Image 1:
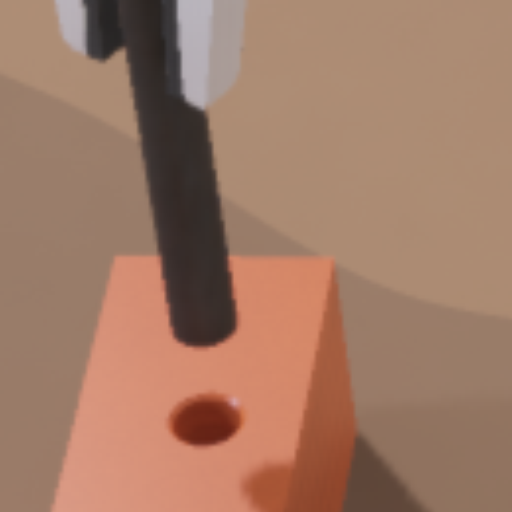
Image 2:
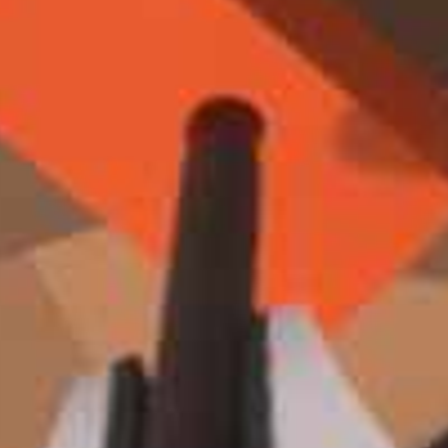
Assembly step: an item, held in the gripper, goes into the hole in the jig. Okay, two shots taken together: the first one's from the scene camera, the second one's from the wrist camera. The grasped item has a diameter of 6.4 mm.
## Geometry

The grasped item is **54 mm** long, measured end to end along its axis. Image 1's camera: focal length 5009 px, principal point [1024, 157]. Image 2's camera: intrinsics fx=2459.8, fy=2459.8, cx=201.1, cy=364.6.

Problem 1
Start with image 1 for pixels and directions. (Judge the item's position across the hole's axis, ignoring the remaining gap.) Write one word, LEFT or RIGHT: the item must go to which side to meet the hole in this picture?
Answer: LEFT
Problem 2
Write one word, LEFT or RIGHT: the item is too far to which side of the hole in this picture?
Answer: RIGHT
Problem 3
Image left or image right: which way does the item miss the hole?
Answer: Image right
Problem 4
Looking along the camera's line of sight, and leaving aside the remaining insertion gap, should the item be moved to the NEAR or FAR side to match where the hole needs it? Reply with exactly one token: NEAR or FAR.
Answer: NEAR
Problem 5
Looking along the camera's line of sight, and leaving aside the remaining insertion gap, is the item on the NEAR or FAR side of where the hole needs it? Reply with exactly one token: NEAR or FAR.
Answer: FAR
